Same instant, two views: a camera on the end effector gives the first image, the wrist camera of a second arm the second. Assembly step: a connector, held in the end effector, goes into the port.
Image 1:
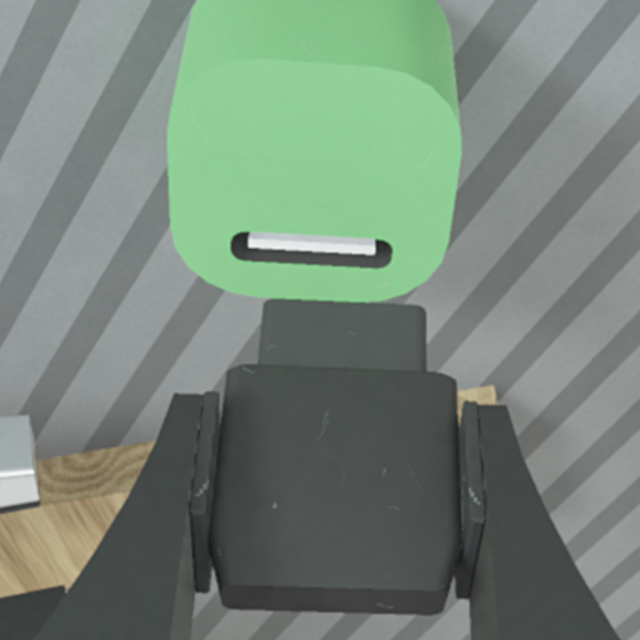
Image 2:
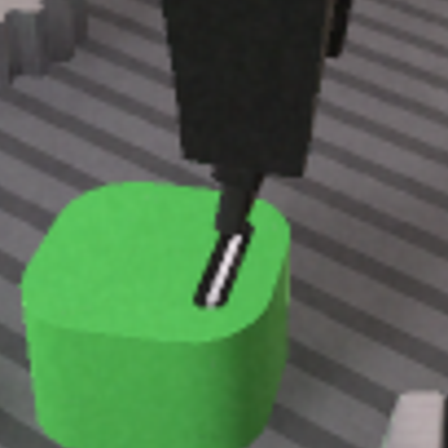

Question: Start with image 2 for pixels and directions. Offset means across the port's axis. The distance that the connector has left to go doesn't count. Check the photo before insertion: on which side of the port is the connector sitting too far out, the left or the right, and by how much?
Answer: The right, 3 mm

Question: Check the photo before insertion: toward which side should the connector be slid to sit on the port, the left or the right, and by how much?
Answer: The left, 3 mm

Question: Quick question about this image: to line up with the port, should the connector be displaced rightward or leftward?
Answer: It should be displaced leftward.

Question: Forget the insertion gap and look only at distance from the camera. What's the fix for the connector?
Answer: Move it toward the camera.

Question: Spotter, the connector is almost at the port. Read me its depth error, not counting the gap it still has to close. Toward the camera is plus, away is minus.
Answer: -4 mm

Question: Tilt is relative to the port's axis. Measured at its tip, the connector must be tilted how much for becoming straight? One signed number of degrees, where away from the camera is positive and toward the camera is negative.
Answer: -3°

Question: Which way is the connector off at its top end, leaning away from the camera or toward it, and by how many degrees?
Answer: Toward the camera, 3°

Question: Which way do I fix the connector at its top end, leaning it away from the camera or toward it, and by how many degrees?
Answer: Away from the camera, 3°

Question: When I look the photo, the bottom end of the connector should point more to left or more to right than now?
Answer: right

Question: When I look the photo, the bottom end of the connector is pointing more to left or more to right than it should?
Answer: left
